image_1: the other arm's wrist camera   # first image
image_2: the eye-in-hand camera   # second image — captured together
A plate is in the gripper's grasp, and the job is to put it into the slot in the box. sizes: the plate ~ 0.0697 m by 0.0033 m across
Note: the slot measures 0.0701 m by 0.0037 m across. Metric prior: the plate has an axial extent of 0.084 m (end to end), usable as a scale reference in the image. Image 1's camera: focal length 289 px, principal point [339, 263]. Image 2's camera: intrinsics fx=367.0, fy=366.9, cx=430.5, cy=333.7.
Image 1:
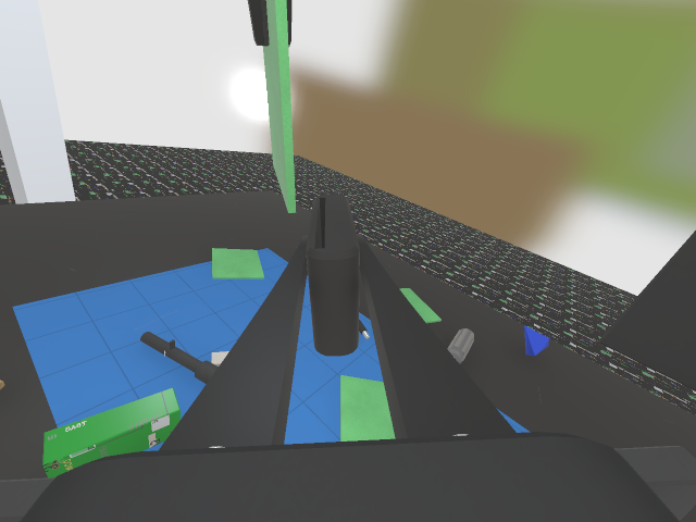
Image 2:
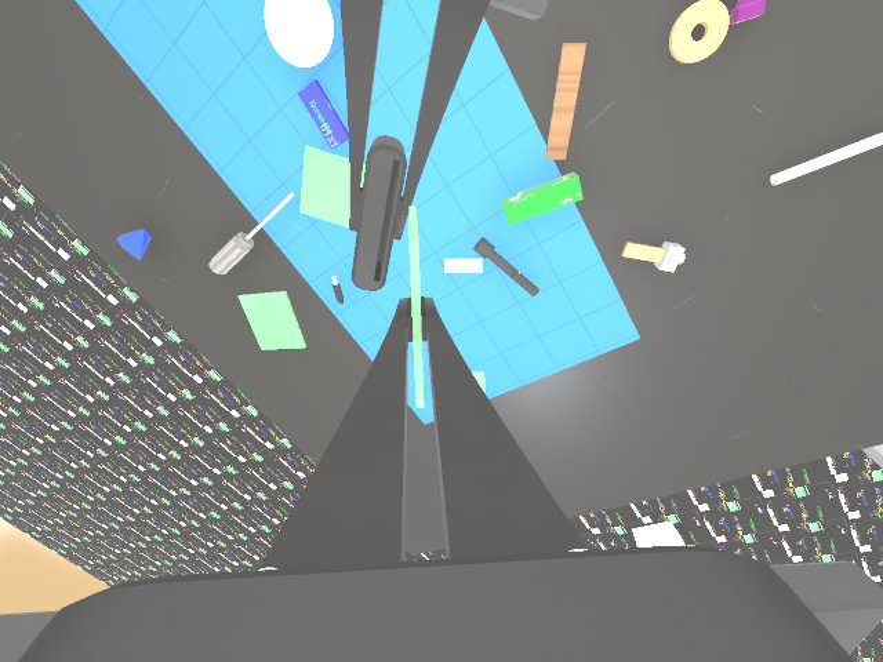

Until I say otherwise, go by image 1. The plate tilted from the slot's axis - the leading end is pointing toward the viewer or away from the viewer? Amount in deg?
away, 7°

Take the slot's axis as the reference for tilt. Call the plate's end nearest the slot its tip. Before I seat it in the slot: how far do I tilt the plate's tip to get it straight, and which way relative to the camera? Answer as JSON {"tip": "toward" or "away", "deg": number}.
{"tip": "toward", "deg": 7}

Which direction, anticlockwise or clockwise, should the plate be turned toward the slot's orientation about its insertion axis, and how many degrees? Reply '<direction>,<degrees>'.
clockwise,14

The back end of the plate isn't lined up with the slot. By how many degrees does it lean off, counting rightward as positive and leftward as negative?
+3°

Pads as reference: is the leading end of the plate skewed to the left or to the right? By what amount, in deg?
0°

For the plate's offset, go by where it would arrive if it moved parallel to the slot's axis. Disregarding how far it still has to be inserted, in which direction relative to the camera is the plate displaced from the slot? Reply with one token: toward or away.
away

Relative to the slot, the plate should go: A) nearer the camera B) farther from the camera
A
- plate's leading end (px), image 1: [282, 184]
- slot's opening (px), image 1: [321, 217]
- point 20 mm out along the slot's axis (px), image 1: [319, 175]
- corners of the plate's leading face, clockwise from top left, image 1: [273, 164], [278, 164], [296, 212], [288, 213]
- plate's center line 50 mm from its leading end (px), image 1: [274, 69]
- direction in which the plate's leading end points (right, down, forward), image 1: [-0.04, 0.82, 0.57]
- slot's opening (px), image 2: [386, 226]
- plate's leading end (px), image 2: [414, 269]
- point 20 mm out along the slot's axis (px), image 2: [385, 237]
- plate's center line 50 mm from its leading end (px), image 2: [416, 299]
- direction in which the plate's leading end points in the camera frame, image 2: [-0.05, -0.44, 0.90]
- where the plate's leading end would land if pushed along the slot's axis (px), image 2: [413, 261]
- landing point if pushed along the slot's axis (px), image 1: [285, 207]

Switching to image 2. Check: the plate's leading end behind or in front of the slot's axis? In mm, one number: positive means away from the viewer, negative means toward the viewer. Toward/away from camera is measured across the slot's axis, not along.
21.7

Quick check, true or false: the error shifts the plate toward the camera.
False

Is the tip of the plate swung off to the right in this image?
Yes.

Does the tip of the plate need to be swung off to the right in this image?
No.
